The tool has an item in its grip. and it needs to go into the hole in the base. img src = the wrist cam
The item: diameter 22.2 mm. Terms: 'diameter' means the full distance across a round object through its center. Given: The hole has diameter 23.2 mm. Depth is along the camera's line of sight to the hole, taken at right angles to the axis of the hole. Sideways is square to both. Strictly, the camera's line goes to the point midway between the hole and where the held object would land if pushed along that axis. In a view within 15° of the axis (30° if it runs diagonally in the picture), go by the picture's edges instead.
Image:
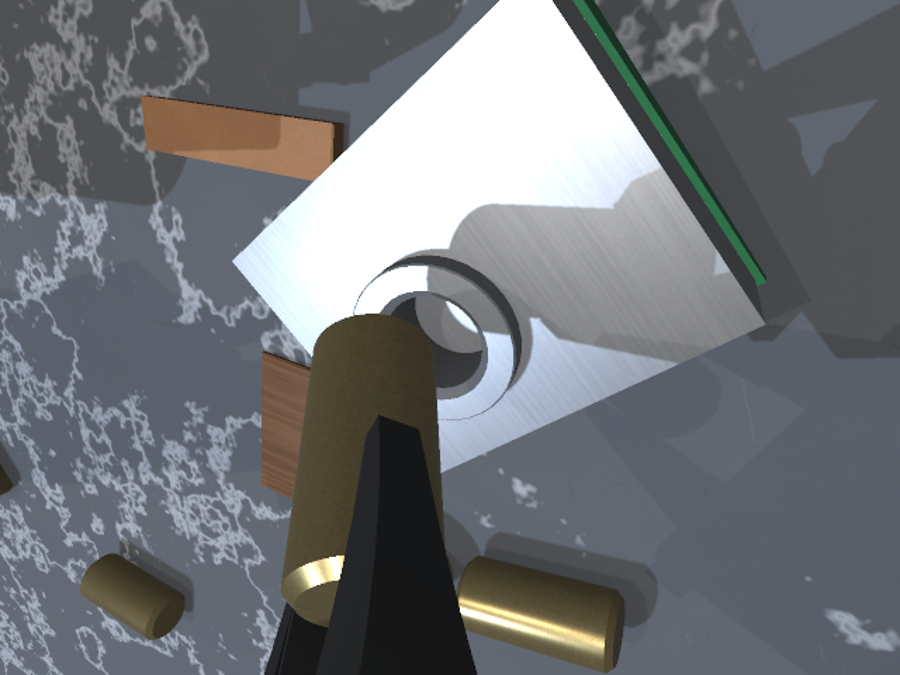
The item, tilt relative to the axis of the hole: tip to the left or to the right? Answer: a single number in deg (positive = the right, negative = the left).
-29

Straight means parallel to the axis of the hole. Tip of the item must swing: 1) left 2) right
2

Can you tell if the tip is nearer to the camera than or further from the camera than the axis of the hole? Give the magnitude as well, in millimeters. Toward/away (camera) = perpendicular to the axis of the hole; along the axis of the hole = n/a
Nearer, 6 mm

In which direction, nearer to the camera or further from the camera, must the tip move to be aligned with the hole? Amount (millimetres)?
Further, 6 mm

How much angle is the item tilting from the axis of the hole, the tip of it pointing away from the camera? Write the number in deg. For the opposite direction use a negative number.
-1
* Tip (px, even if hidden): (374, 349)
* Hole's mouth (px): (429, 347)
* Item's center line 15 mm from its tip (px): (372, 413)
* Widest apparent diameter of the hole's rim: 104 px
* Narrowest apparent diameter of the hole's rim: 84 px
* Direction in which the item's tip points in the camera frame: [-0.05, -0.71, 0.70]

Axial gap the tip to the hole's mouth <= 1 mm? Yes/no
No
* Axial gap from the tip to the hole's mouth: 21 mm
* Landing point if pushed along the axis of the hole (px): (417, 305)
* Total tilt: 29°
